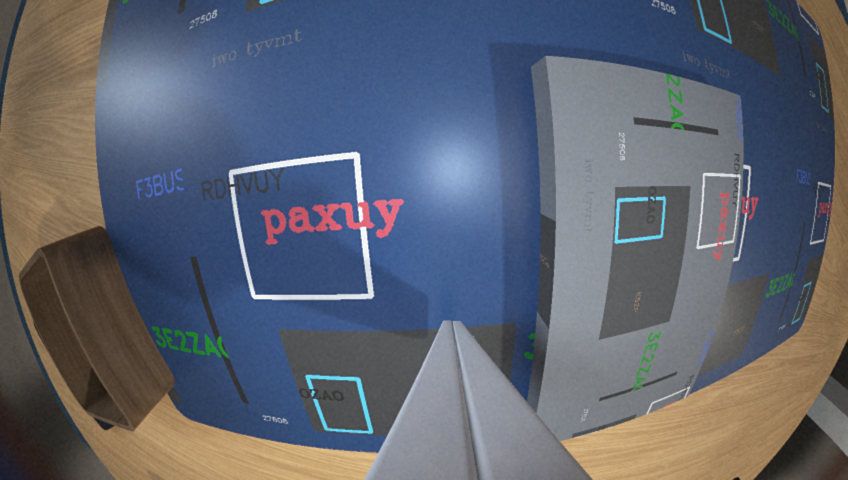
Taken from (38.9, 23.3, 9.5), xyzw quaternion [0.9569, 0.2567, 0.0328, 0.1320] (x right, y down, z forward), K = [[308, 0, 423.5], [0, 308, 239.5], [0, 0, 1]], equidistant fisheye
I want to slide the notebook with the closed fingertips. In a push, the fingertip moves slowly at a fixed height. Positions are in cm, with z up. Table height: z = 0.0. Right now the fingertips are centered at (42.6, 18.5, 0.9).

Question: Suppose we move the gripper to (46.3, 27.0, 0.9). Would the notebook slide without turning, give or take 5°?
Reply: No.
